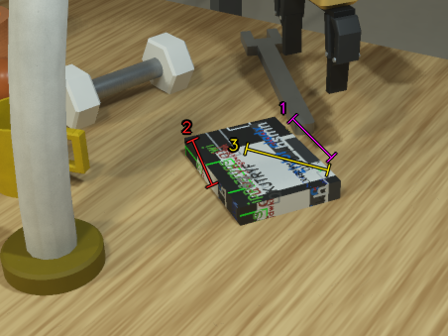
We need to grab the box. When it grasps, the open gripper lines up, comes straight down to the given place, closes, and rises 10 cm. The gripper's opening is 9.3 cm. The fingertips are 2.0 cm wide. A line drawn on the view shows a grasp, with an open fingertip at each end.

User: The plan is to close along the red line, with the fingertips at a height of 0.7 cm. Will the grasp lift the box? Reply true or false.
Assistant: false
